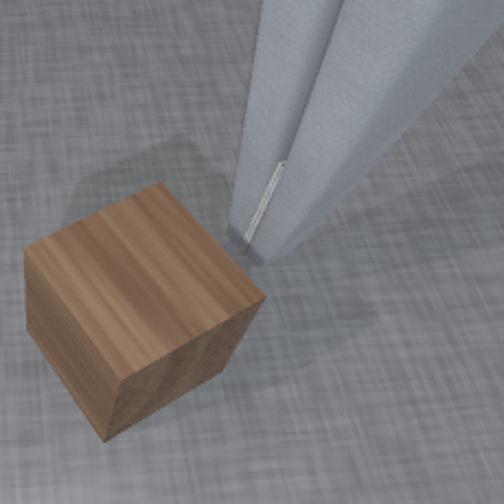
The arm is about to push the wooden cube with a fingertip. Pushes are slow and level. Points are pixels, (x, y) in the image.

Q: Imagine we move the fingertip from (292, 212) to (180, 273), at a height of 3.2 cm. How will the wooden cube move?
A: It slides along with almost no turn.
